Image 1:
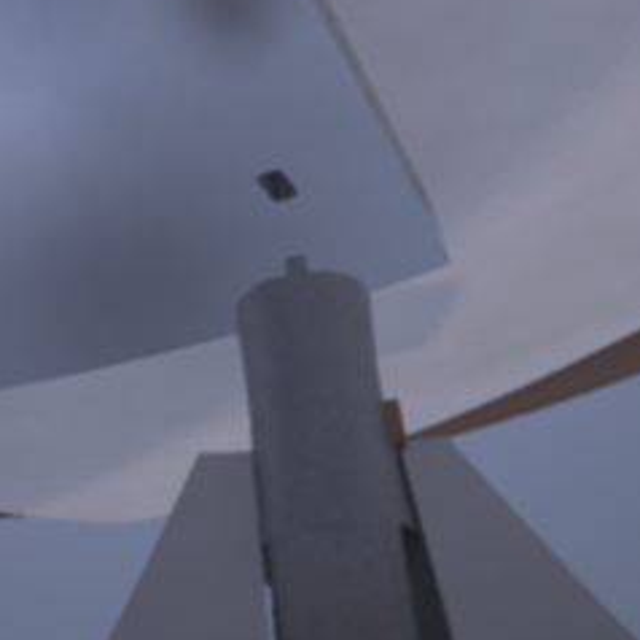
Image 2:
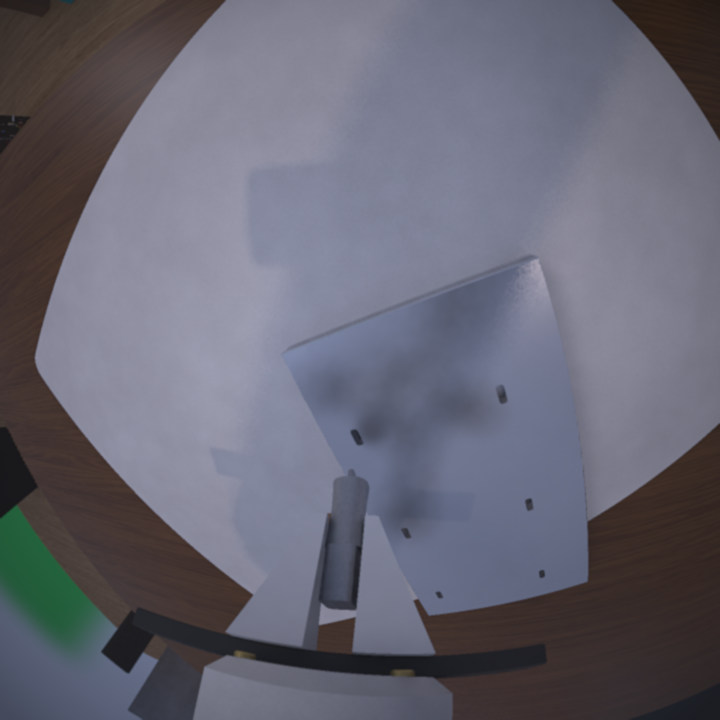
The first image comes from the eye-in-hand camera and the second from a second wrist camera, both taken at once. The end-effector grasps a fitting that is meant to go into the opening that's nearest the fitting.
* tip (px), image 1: (297, 276)
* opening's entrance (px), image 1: (277, 186)
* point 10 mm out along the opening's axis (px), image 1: (296, 269)
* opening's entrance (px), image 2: (356, 437)
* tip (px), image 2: (352, 473)
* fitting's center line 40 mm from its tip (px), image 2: (341, 582)
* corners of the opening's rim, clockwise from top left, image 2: (349, 430), (356, 428), (364, 444), (357, 446)
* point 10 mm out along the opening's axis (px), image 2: (351, 452)
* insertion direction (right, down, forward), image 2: [0.21, -0.35, 0.91]
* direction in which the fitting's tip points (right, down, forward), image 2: [0.08, -0.61, 0.79]
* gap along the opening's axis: 13.6 mm
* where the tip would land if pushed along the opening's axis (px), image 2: (360, 451)
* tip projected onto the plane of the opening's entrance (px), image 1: (270, 156)

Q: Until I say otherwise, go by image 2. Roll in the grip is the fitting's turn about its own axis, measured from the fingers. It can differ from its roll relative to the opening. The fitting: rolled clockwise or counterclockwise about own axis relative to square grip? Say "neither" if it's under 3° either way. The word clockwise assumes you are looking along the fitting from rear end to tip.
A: counterclockwise

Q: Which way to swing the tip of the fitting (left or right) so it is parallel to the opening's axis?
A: right

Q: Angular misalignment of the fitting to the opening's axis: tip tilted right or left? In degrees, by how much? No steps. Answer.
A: left, 11°

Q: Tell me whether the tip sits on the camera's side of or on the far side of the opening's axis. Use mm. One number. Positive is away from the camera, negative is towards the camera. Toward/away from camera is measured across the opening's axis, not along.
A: 5.9

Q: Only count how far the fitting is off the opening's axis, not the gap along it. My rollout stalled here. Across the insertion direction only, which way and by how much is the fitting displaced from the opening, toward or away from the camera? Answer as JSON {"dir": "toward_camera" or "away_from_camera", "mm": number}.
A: {"dir": "away_from_camera", "mm": 5.9}

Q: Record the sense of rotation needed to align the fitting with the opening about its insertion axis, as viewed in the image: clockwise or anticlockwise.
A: anticlockwise

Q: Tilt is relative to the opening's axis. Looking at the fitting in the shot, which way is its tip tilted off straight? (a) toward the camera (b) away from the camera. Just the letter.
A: a

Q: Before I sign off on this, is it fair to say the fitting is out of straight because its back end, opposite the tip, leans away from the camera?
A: Yes
